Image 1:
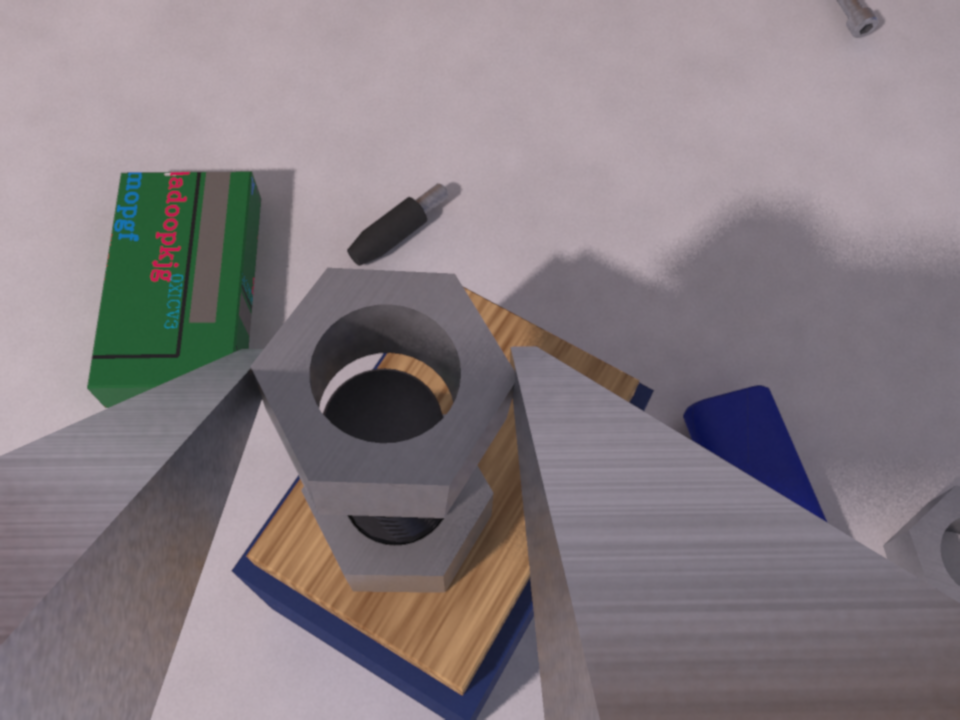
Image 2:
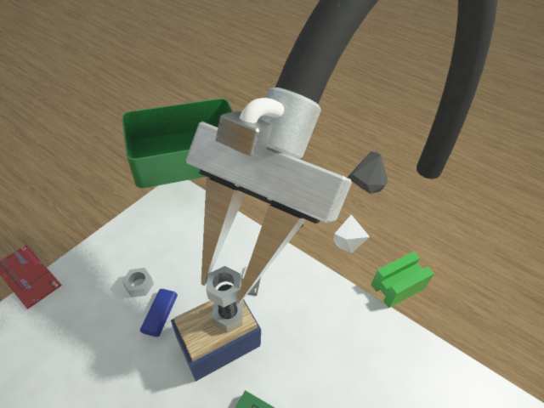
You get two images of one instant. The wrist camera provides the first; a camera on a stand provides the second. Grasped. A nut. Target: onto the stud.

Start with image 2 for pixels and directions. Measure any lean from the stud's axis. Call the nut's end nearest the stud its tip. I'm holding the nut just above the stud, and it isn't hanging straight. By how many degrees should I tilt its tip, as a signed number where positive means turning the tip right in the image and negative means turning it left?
-2.9°

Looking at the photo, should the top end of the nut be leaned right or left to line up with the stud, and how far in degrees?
Right, 2.9°

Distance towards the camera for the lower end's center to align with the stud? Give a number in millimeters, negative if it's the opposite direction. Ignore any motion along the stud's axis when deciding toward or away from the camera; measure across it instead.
0.3

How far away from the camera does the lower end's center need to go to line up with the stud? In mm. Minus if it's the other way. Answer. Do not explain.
-0.3
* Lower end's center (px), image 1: (387, 415)
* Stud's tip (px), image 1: (381, 423)
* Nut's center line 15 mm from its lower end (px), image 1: (385, 377)
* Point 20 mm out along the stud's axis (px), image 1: (370, 373)
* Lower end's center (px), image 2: (225, 290)
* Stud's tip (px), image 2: (226, 292)
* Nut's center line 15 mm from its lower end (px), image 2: (223, 282)
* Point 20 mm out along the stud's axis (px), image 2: (225, 281)
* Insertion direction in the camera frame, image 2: [-0.04, 0.66, 0.75]
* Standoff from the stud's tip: 2.4 mm
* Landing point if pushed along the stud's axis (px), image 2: (225, 292)
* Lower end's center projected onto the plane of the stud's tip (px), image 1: (388, 420)
